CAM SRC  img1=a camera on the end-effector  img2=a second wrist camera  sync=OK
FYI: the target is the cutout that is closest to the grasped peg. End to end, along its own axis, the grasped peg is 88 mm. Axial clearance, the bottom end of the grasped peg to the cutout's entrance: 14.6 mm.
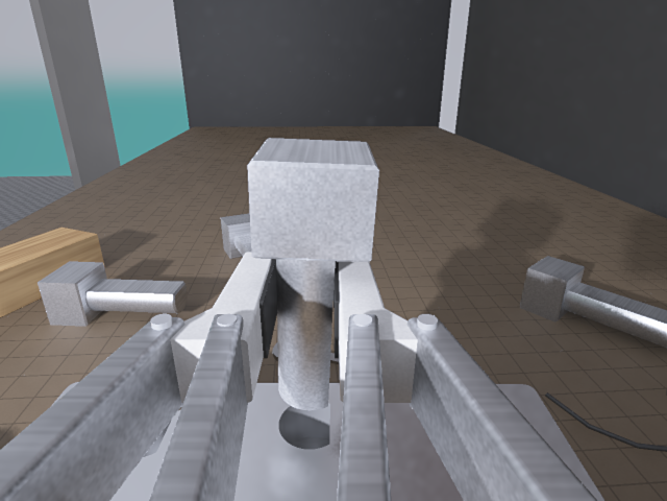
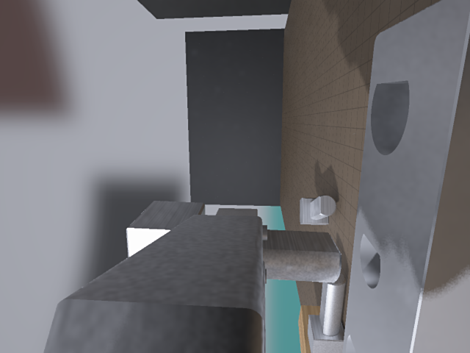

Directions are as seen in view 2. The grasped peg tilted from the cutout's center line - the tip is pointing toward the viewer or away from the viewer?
away
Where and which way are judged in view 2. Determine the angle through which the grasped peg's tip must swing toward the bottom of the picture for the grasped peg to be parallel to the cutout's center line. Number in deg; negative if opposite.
-1
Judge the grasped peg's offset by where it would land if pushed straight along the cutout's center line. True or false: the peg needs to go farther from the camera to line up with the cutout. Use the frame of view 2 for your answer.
False
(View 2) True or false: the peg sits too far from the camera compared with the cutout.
True
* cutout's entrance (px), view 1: (310, 422)
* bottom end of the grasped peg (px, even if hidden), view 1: (310, 388)
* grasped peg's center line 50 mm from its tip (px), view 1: (313, 270)
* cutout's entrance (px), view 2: (369, 258)
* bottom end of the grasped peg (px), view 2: (334, 255)
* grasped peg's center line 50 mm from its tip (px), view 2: (224, 249)
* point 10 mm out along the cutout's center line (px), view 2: (346, 257)
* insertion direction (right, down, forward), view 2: [1.00, 0.01, -0.09]
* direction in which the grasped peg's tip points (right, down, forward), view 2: [1.00, 0.04, -0.05]
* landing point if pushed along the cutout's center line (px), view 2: (367, 256)
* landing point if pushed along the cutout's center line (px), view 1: (311, 418)
